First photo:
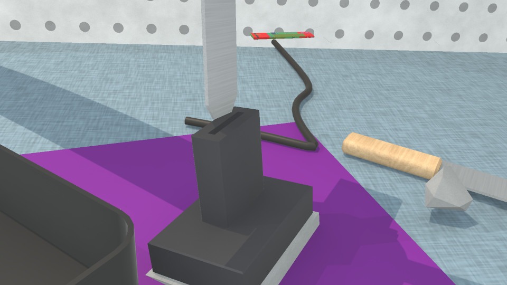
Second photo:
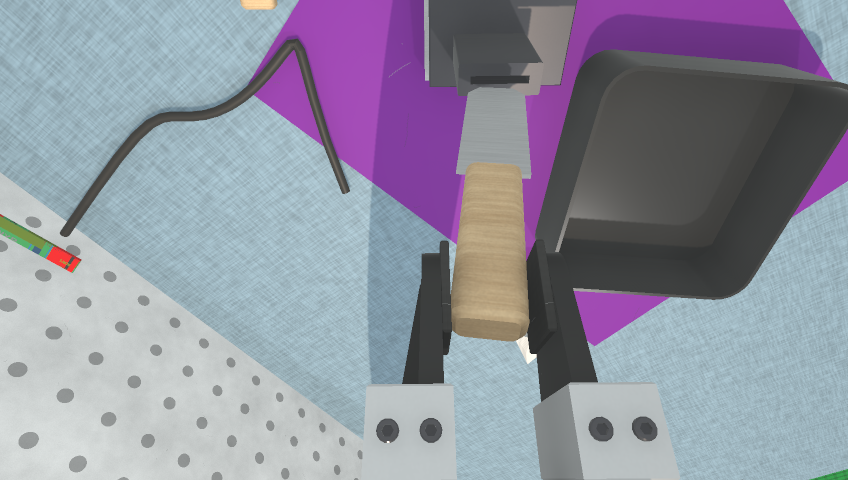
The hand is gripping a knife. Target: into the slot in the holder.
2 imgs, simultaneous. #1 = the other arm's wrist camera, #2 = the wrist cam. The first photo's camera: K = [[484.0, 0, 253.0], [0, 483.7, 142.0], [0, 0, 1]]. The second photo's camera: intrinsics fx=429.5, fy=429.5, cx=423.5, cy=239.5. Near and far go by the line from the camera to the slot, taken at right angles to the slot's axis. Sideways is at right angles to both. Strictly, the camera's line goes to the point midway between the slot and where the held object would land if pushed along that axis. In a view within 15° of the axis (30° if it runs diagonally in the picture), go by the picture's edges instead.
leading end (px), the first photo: (222, 115)
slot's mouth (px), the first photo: (226, 122)
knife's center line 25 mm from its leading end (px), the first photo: (220, 64)
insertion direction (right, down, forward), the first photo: [0.06, 0.90, 0.43]
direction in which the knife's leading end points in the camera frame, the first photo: [0.01, 0.95, 0.31]
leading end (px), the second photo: (496, 88)
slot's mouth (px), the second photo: (499, 79)
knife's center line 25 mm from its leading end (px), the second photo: (495, 111)
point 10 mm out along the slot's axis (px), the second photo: (502, 87)
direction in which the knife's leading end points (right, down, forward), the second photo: [0.14, -0.67, 0.73]
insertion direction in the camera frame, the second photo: [0.00, -0.66, 0.75]
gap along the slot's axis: 2.6 mm
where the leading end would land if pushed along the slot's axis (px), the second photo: (495, 86)
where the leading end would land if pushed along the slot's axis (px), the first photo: (222, 120)
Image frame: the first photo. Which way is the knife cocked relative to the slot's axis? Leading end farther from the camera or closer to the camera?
closer
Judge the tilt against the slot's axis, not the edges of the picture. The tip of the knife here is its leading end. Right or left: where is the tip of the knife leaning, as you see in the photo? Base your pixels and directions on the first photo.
left
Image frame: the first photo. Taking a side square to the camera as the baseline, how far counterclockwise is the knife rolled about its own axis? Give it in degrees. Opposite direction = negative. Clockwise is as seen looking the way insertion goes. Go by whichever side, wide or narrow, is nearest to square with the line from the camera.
-33
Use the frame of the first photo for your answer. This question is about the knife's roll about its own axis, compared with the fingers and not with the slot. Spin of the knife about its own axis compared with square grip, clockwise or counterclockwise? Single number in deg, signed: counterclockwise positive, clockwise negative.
0
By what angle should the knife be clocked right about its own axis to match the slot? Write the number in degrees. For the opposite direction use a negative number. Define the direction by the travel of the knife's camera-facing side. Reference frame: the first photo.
0
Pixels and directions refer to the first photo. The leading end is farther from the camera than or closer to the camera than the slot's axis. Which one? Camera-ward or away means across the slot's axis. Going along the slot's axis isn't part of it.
farther
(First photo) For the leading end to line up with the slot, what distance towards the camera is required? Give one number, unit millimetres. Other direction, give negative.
3.3
